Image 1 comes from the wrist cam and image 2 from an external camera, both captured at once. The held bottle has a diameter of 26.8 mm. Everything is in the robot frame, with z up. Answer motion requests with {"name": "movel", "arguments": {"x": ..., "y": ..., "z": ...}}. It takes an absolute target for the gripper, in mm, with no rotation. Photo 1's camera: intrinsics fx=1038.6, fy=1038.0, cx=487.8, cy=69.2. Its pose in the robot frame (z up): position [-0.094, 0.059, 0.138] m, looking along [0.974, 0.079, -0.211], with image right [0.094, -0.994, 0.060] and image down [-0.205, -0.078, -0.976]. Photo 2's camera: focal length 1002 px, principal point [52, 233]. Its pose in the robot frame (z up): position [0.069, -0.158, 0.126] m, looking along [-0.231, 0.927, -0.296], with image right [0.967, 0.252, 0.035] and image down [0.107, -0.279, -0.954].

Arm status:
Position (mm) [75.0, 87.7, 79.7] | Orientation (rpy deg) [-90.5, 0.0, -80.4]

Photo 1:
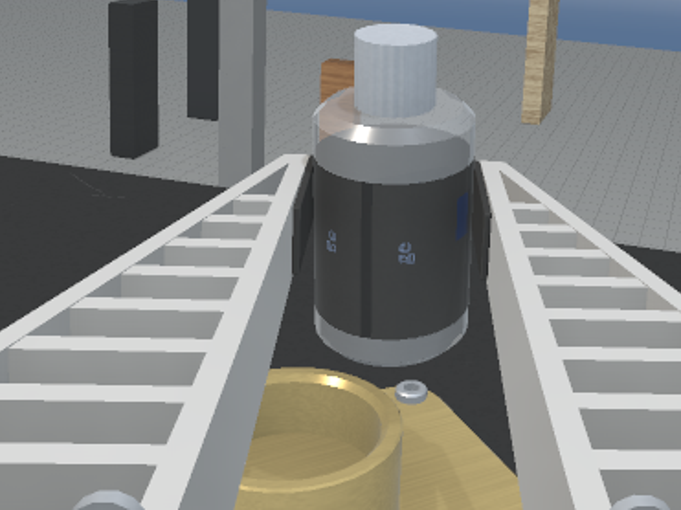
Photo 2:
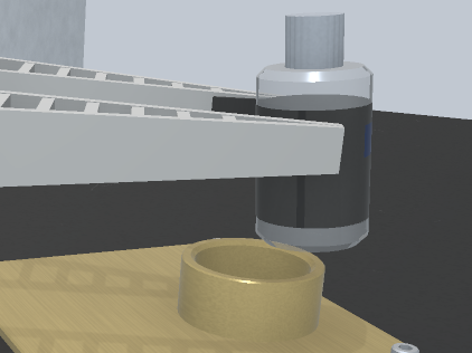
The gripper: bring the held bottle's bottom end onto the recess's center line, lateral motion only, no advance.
{"name": "movel", "arguments": {"x": 60.8, "y": 101.8, "z": 79.7}}

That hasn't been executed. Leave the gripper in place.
{"name": "movel", "arguments": {"x": 75.0, "y": 87.7, "z": 79.7}}
